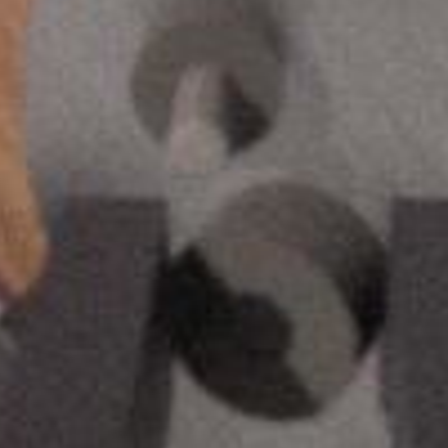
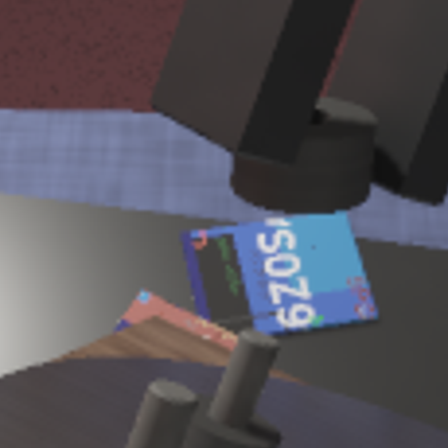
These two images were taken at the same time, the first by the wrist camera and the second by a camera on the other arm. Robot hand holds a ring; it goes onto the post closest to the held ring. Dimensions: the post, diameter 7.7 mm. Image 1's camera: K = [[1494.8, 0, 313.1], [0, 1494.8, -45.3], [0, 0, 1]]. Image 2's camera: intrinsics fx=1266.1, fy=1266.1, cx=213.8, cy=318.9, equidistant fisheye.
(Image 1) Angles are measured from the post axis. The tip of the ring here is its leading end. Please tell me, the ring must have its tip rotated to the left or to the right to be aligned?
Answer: To the left.
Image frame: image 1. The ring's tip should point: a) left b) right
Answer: a
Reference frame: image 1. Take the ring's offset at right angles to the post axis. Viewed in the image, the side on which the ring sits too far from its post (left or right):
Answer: Right
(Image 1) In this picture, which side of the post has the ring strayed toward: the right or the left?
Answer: It has strayed toward the right.
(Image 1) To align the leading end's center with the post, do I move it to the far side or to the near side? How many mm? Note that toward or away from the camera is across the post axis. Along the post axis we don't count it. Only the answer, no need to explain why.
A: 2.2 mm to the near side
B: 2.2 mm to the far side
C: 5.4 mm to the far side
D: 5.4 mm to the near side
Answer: C
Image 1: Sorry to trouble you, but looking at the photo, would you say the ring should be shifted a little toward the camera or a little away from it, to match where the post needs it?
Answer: away
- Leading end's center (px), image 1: (300, 269)
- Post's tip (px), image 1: (198, 152)
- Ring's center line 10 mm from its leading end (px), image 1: (261, 320)
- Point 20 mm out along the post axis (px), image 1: (185, 239)
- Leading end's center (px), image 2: (300, 189)
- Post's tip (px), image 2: (175, 390)
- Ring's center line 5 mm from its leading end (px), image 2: (302, 157)
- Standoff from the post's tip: 32.6 mm
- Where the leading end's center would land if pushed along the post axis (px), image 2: (226, 383)
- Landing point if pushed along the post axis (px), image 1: (302, 122)
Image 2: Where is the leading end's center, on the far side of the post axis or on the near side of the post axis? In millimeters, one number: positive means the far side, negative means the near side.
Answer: +11.9
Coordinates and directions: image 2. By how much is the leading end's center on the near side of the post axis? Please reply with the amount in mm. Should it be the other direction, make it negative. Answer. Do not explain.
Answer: -11.9
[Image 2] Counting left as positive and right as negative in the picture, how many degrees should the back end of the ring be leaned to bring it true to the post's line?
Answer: -16.8°
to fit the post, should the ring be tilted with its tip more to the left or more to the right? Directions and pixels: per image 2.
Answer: left
